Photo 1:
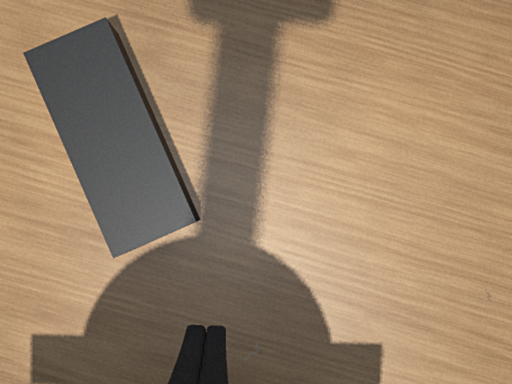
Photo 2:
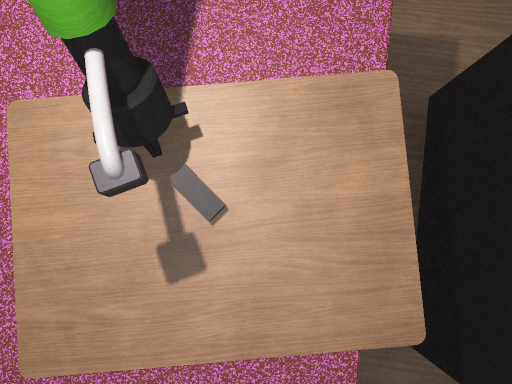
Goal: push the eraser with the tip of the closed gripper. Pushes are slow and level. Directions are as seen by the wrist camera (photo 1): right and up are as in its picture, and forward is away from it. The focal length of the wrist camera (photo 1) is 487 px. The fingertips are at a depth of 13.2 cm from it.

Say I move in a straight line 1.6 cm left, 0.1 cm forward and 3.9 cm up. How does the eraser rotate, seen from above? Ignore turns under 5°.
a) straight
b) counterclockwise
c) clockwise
a
